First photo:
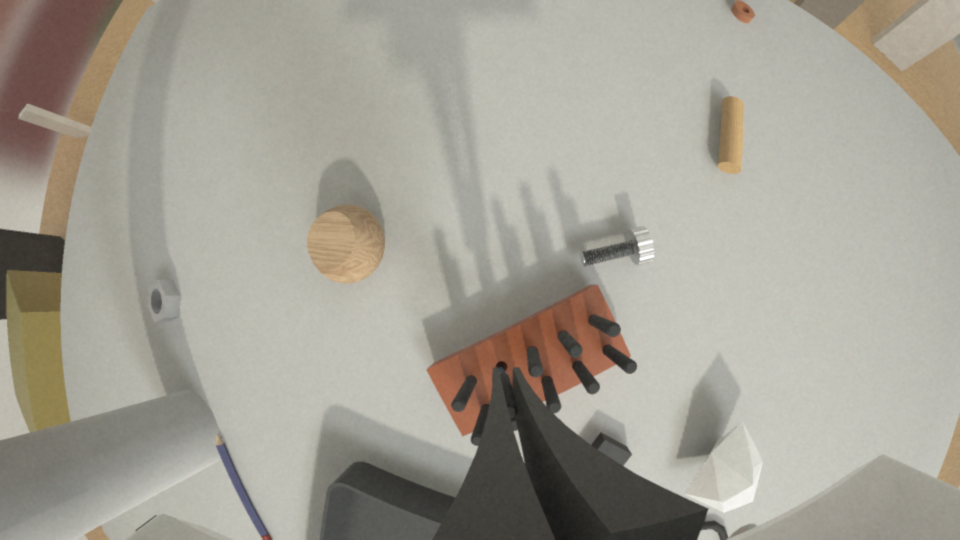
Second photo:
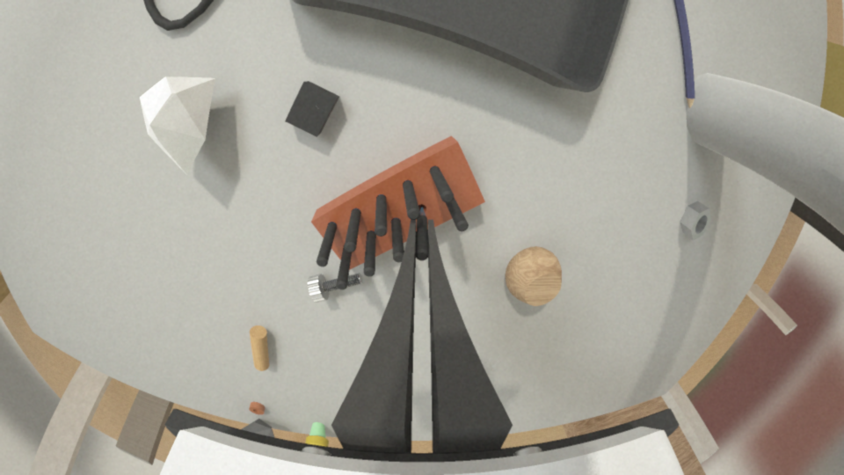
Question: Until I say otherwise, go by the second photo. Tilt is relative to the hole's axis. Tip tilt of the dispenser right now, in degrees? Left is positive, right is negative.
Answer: -6°

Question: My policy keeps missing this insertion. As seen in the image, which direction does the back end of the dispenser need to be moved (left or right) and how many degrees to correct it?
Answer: Right, 6 degrees

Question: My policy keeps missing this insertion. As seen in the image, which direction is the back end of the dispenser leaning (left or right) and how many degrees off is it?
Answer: Left, 6 degrees

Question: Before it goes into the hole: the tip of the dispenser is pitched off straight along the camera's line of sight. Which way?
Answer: Away from the lens
